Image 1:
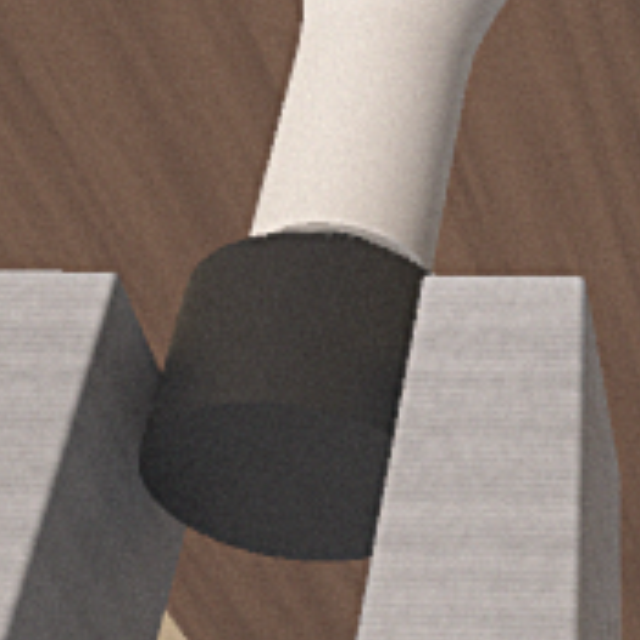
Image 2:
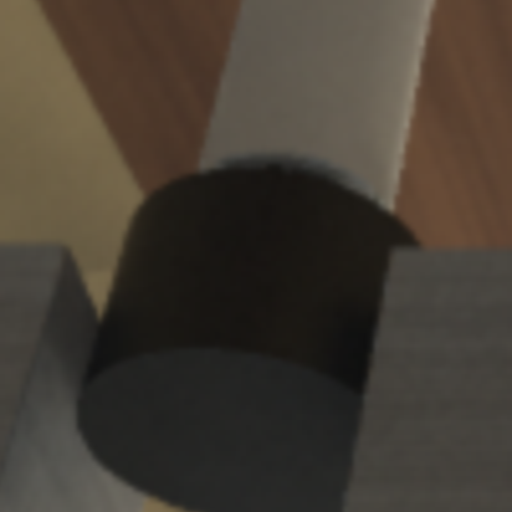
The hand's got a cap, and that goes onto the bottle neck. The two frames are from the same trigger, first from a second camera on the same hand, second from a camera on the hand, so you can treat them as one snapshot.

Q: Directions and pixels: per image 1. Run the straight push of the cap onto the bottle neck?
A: Yes. It's lined up and straight, so guide it straight on.
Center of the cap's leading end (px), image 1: (327,315)
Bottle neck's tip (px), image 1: (336,277)
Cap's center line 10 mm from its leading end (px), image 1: (297,452)
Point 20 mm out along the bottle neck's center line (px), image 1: (274,556)
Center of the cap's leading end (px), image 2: (280,259)
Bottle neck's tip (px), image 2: (290,216)
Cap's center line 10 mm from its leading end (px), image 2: (247,405)
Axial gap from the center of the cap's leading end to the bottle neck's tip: 3.1 mm
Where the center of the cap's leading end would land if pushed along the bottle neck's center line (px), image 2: (290,217)
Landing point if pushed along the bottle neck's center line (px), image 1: (336,276)
